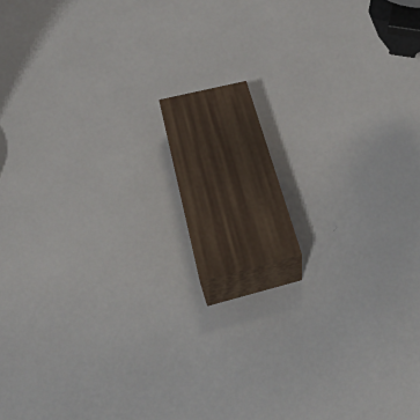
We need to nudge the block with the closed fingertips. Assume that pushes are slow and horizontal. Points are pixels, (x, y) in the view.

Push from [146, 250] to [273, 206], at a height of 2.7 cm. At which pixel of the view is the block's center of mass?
[227, 186]

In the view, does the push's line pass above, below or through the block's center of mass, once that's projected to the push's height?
Below it

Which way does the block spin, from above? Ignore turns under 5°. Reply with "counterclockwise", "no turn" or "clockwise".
counterclockwise
